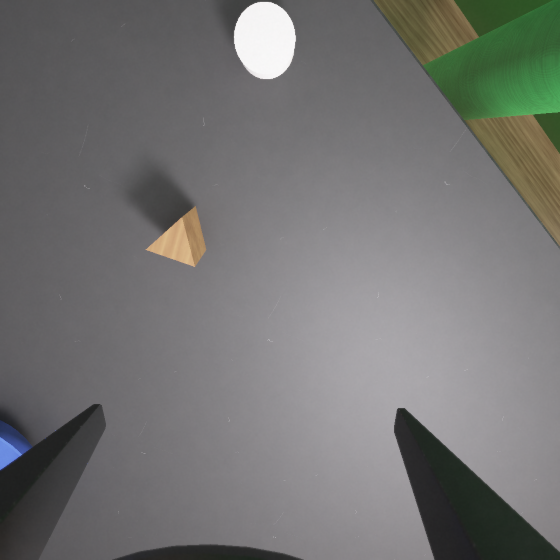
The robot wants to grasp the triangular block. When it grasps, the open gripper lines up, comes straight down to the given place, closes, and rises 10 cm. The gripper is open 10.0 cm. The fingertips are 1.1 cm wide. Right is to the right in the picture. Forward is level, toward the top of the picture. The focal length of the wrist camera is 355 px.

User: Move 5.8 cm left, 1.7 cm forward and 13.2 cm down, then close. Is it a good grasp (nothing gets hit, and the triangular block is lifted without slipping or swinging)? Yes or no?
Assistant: Yes

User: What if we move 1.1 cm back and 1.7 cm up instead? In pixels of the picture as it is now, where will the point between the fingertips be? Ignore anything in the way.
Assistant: [246, 484]

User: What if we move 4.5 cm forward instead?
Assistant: [244, 298]

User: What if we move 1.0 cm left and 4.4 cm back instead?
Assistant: [228, 504]

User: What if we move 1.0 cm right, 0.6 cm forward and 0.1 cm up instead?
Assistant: [279, 404]
